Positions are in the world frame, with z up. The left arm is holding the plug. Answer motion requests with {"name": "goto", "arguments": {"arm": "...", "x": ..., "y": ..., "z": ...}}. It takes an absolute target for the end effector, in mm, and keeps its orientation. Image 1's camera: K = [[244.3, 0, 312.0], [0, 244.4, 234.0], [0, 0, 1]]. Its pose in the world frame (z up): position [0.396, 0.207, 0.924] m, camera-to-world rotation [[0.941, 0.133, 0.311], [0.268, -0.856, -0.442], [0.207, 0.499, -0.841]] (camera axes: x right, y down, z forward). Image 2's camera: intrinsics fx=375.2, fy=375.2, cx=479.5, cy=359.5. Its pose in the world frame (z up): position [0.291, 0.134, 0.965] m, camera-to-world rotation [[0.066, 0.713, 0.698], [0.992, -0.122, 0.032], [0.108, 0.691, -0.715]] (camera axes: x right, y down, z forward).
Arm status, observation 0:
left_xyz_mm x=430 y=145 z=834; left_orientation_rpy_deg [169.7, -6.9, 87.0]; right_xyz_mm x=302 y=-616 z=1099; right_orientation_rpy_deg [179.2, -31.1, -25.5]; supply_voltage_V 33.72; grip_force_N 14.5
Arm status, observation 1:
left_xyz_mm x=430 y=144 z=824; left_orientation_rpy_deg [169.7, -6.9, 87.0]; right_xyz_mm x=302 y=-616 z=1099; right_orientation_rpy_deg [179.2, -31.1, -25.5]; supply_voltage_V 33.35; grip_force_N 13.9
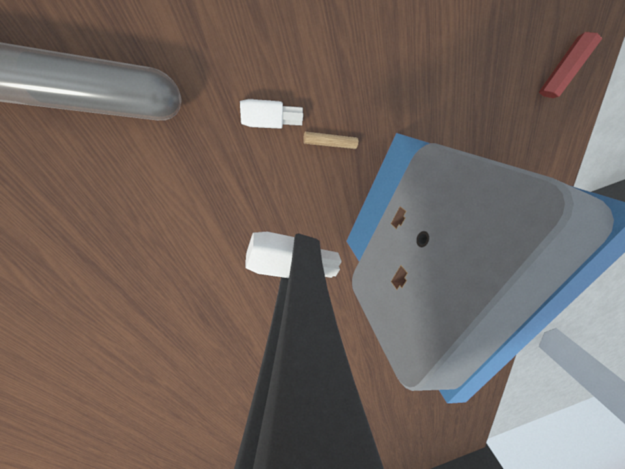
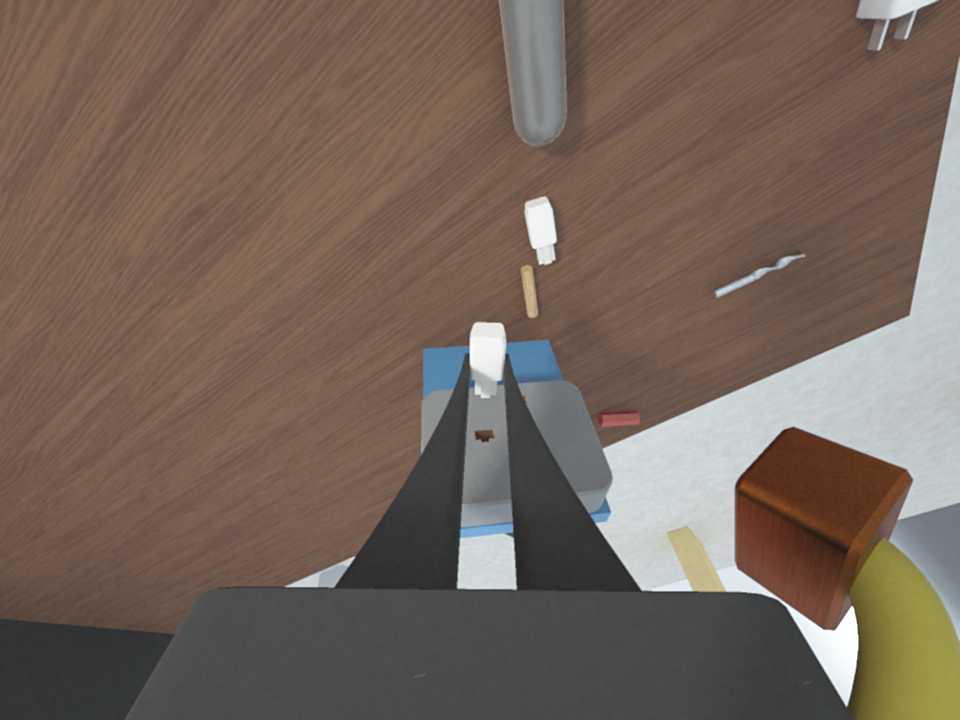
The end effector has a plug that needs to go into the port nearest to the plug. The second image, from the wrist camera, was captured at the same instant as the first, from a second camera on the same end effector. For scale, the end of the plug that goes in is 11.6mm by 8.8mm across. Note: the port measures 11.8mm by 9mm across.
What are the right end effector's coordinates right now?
x=302 y=-616 z=1099
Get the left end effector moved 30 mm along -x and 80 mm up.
{"name": "goto", "arguments": {"arm": "left", "x": 400, "y": 144, "z": 904}}
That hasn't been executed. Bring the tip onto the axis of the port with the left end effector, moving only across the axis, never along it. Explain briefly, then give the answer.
Now at x=430 y=144 z=824
Move by x=0 y=0 z=1
x: 430 + 0 = 430
y: 144 + 0 = 144
z: 824 + 1 = 825
Answer: {"name": "goto", "arguments": {"arm": "left", "x": 430, "y": 144, "z": 825}}
